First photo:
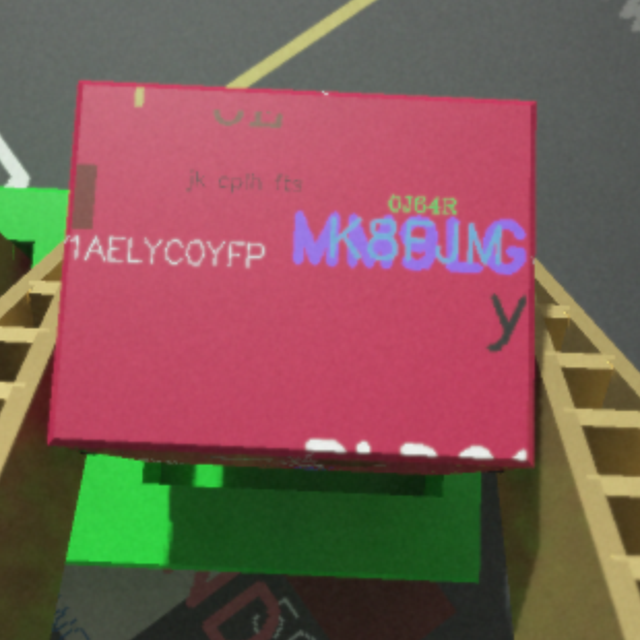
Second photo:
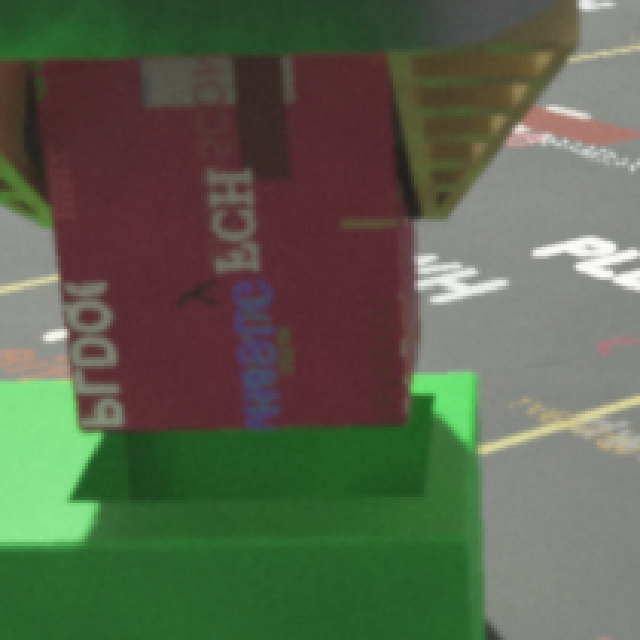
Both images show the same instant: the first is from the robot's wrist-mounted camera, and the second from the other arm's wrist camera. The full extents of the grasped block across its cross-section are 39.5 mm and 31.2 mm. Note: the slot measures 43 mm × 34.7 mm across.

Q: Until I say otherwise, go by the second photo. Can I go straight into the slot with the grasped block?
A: Yes. It's lined up and straight, so guide it straight in.
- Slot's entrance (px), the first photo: (298, 369)
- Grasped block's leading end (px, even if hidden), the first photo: (299, 354)
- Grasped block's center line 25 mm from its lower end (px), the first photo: (299, 327)
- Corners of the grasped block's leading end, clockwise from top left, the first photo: (168, 243), (439, 255), (434, 470), (153, 457)
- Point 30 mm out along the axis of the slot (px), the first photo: (300, 339)
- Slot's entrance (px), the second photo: (262, 444)
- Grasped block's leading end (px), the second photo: (259, 385)
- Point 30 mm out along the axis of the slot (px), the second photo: (245, 216)
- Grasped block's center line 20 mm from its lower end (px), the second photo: (246, 232)
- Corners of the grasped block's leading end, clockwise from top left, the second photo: (130, 348), (415, 341), (403, 425), (84, 433)
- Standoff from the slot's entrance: 7.7 mm
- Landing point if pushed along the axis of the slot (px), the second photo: (263, 441)
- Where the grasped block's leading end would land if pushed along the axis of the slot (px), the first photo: (298, 361)
